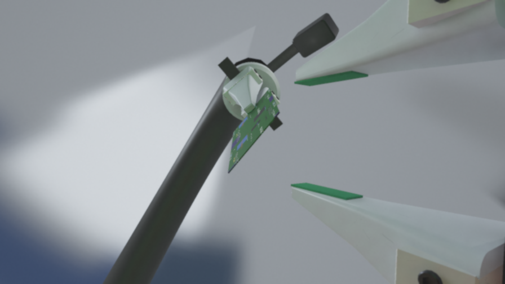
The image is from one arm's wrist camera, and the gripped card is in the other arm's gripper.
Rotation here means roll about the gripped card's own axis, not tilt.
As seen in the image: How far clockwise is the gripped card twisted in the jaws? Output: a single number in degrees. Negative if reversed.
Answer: -12
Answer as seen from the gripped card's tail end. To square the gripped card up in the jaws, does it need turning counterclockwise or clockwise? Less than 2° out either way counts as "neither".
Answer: Counterclockwise
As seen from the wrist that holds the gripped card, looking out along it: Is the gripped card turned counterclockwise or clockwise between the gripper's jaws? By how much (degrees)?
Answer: Clockwise, 12°
